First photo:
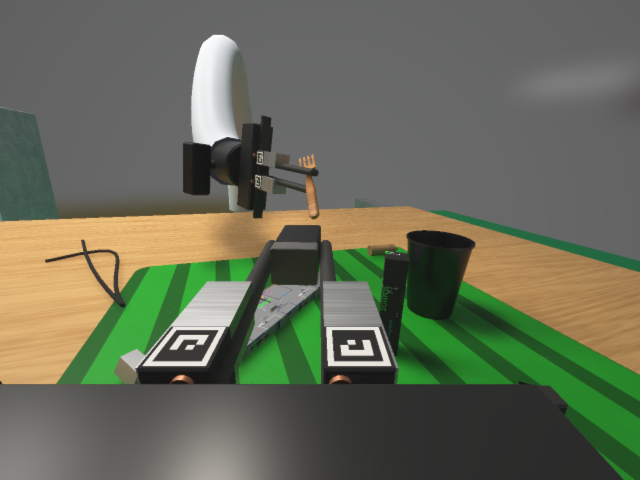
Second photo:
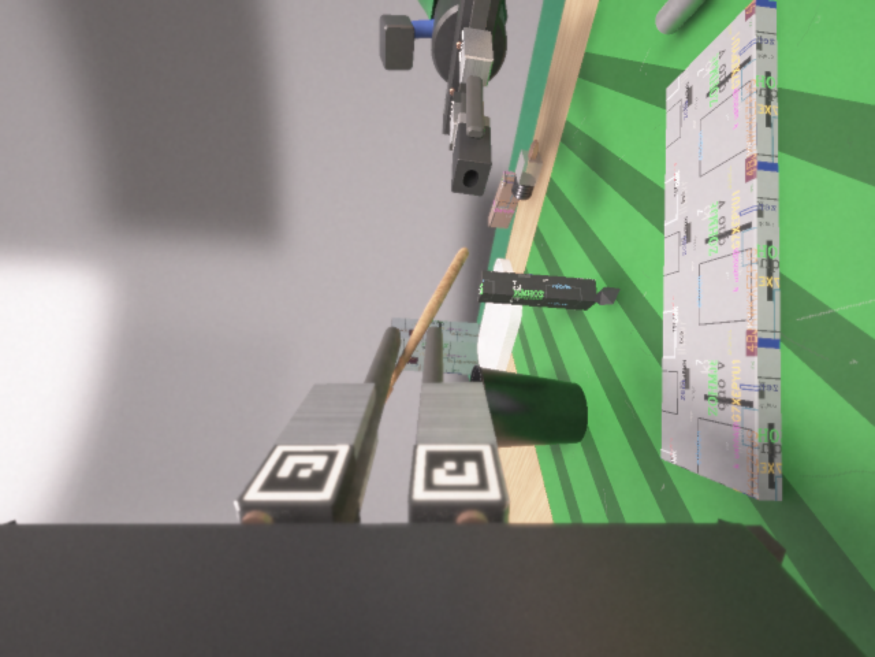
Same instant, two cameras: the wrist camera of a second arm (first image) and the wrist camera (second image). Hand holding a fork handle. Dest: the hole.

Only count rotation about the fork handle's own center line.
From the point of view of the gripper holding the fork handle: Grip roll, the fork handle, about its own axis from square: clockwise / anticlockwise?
clockwise
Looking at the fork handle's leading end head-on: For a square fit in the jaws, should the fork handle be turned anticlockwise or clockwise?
clockwise
